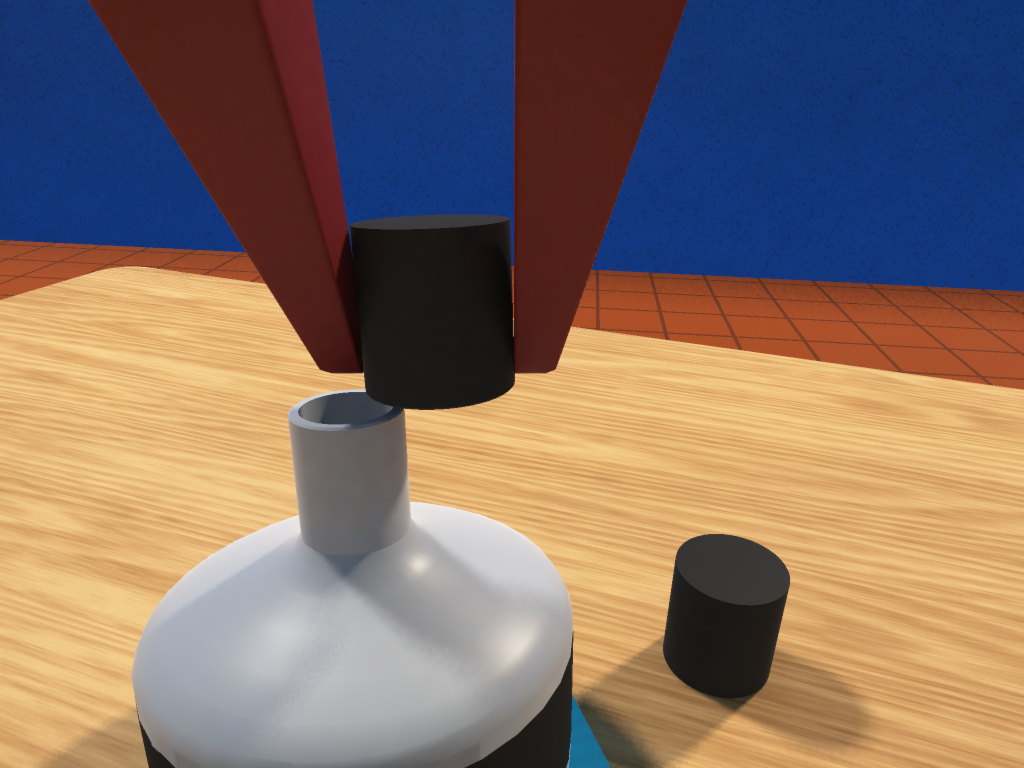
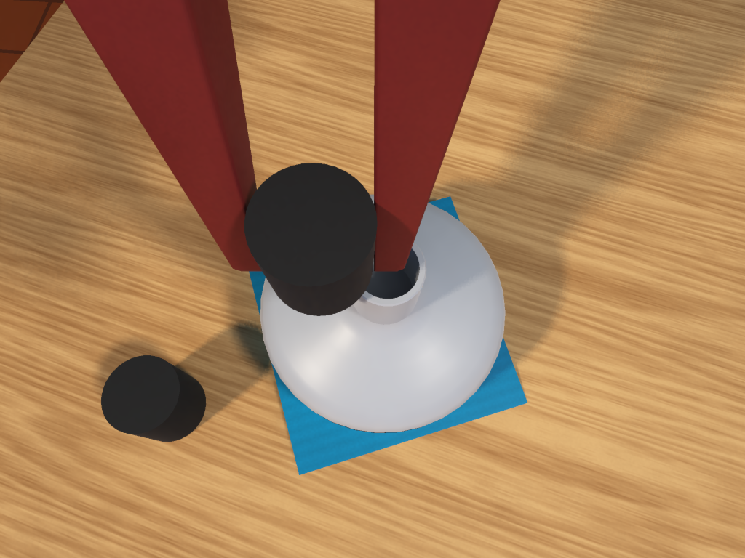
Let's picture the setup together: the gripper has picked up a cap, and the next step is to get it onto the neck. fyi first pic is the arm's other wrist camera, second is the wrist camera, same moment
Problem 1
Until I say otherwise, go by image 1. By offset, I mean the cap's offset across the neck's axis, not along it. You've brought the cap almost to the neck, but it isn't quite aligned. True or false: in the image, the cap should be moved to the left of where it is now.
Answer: True
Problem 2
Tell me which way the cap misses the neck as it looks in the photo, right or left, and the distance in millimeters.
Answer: Right, 13.1 millimeters
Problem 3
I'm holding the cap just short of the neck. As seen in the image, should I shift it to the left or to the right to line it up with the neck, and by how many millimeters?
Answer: To the left, 13.1 mm
